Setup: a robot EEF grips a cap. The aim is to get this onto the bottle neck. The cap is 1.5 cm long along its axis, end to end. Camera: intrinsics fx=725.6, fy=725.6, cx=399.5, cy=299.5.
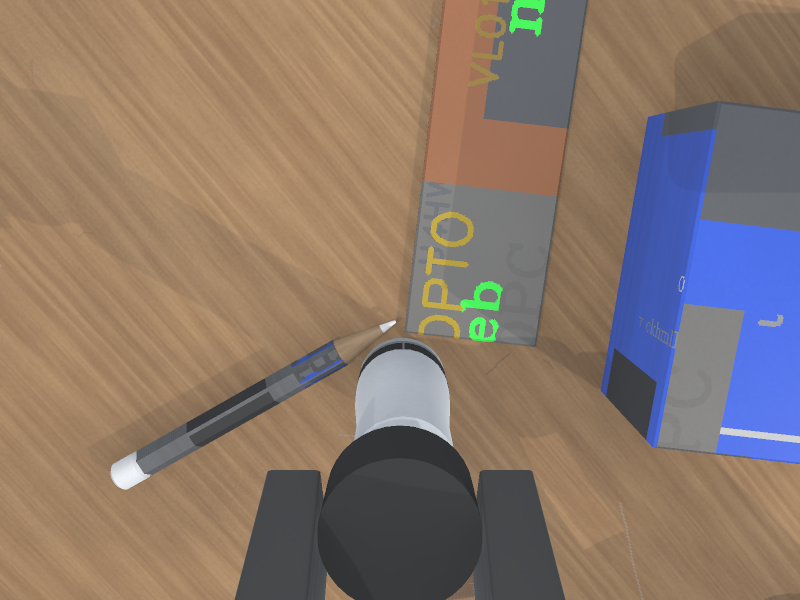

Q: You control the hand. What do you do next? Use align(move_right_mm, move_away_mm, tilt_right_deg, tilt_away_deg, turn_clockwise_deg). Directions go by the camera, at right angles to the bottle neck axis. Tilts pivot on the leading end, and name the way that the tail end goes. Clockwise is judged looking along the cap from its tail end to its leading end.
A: align(0.6, 0.0, 0, 0, 0)
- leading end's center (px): [400, 495]
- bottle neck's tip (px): [403, 468]
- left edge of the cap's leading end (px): [326, 495]
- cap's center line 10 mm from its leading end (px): [400, 522]
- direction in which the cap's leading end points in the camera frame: [0.00, -0.17, 0.99]
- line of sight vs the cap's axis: 24.9°
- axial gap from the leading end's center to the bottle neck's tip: 11.7 mm
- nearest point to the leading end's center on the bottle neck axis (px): [403, 494]
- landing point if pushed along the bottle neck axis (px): [400, 468]
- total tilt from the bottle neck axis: 0.0°
